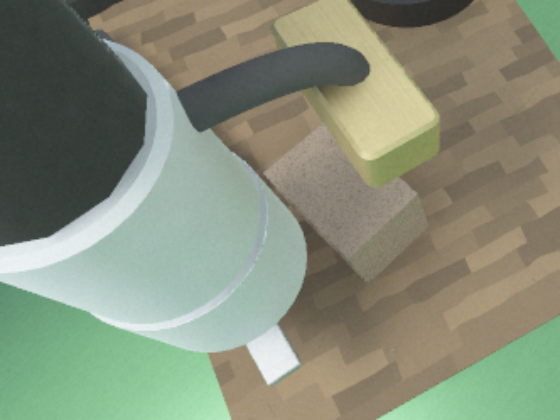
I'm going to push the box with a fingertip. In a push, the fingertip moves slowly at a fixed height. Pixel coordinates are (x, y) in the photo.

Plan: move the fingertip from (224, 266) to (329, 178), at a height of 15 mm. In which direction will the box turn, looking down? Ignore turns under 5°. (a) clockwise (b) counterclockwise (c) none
a
